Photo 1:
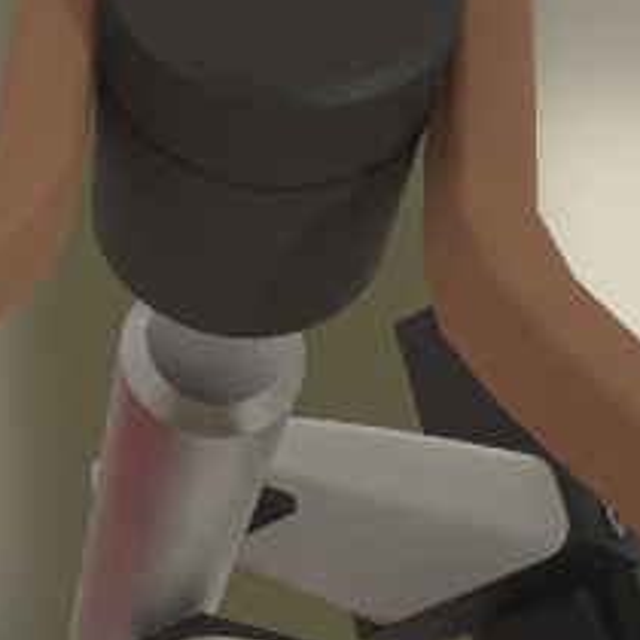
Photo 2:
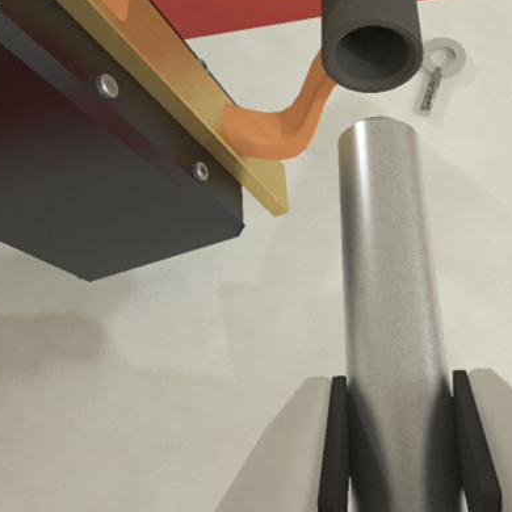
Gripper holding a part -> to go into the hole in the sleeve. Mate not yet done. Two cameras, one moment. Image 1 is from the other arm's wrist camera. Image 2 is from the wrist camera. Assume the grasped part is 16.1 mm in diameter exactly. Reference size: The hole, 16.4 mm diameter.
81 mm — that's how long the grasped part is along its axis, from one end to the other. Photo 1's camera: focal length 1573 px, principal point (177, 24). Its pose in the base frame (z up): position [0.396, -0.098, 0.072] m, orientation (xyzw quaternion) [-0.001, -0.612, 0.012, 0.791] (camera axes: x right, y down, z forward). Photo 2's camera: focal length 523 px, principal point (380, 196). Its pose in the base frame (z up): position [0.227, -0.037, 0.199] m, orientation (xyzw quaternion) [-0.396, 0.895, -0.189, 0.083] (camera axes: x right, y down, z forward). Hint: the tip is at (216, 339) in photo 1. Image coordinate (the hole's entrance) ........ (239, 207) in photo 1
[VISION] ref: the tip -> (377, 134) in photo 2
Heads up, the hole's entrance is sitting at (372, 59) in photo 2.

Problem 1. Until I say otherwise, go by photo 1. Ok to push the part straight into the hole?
Not yet. Swing the part's back end 2.4 deg right, pivoting on its tip. Then guide it straight in.
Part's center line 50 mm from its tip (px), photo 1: (157, 556)
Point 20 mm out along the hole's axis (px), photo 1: (216, 336)
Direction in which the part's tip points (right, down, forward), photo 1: [0.11, -0.63, -0.77]
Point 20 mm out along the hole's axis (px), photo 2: (377, 132)
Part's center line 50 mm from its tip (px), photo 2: (399, 403)
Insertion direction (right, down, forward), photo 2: [-0.06, -0.86, 0.51]
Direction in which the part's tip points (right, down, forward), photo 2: [-0.07, -0.88, 0.47]
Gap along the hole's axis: 21 mm
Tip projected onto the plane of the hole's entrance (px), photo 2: (372, 59)
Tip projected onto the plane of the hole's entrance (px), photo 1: (241, 207)
